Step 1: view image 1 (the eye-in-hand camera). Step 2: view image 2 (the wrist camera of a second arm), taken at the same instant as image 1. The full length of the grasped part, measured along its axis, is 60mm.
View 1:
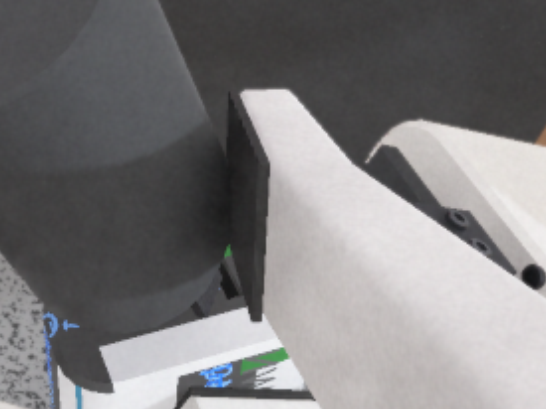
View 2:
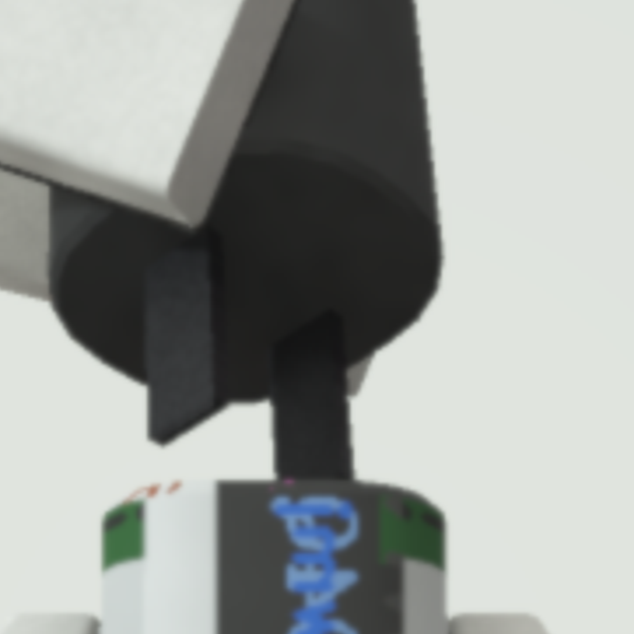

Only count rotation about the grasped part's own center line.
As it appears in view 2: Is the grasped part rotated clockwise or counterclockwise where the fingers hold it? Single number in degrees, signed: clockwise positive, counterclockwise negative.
-24
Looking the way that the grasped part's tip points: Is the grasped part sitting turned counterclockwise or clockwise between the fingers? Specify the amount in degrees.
24° clockwise
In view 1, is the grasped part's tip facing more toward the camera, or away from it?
away
